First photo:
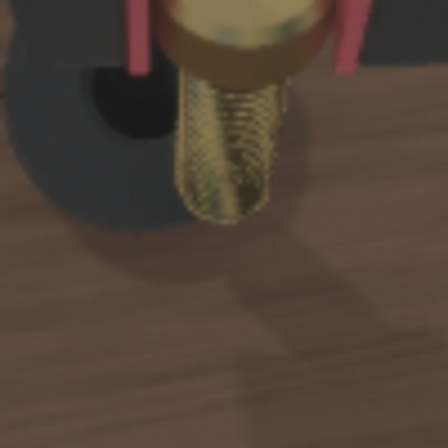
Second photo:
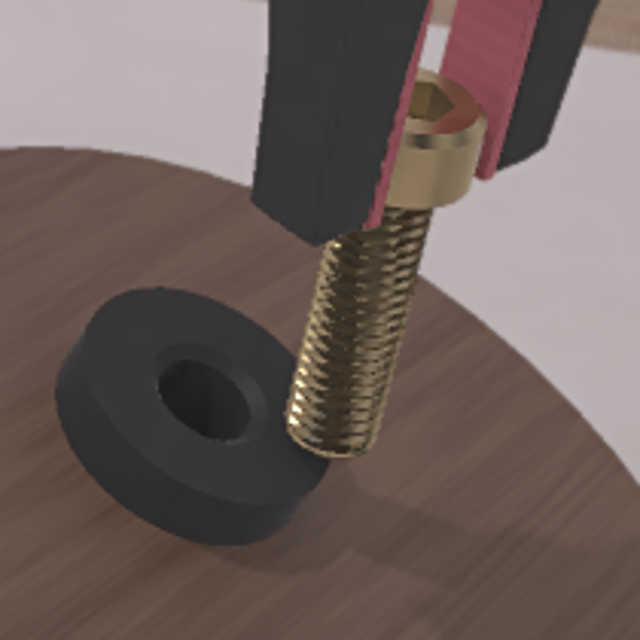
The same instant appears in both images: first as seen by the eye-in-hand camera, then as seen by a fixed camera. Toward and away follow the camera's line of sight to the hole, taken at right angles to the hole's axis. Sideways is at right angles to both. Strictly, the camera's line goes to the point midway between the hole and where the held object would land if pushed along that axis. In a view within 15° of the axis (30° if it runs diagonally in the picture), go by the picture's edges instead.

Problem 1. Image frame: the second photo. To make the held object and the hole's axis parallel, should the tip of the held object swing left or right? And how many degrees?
Left, 19.0°
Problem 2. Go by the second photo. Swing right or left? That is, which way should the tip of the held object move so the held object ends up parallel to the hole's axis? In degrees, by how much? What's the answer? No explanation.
Left, 19.0°
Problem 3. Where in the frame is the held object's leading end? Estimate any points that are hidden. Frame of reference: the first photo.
(223, 182)
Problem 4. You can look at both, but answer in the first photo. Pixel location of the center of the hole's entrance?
(145, 85)
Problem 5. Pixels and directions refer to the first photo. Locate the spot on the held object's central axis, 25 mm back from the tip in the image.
(239, 21)
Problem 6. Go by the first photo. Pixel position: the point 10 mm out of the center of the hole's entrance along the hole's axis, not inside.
(162, 58)
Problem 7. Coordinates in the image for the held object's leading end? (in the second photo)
(329, 432)
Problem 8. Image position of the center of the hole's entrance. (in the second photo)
(210, 392)
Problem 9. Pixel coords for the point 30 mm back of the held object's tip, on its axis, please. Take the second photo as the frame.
(402, 132)
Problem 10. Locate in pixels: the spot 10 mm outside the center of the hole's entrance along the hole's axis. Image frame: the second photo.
(265, 315)
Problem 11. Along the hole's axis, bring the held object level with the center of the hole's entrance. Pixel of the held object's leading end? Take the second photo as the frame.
(317, 447)
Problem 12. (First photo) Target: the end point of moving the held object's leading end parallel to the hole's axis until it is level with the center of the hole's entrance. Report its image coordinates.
(218, 185)
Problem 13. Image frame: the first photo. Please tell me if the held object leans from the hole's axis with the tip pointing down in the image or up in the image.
Down
